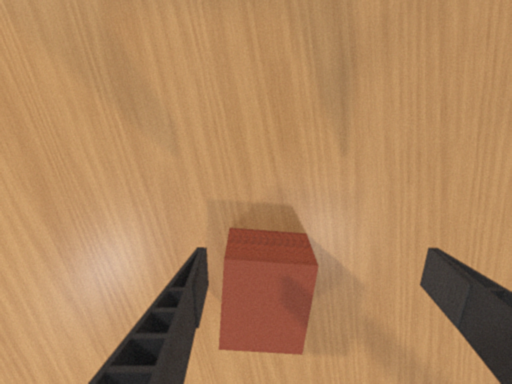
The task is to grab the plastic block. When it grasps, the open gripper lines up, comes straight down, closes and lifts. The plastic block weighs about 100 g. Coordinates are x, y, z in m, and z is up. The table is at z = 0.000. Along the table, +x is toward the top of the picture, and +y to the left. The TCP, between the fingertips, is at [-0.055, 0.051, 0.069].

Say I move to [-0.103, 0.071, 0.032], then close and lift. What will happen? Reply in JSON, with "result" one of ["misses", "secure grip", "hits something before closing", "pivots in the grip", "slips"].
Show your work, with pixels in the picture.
Open fingertips: [187, 301] and [338, 301]
Their height above the table: 0.032 m
Way in: clear.
The fingers overlap it by 0.005 m from their tips.
Width at the pads: 0.051 m
Once gripped, the pads press on it head-on.
Weight: about 100 g
Center of mass: [264, 288], 0.001 m horizontally from the middle of where it's gripped
The pads can hold that.
Answer: {"result": "secure grip"}

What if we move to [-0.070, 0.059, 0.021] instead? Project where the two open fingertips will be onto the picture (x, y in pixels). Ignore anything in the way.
[207, 241] and [359, 241]

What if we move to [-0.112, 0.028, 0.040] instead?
[263, 324] and [418, 324]

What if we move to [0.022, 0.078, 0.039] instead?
[143, 61] and [355, 63]
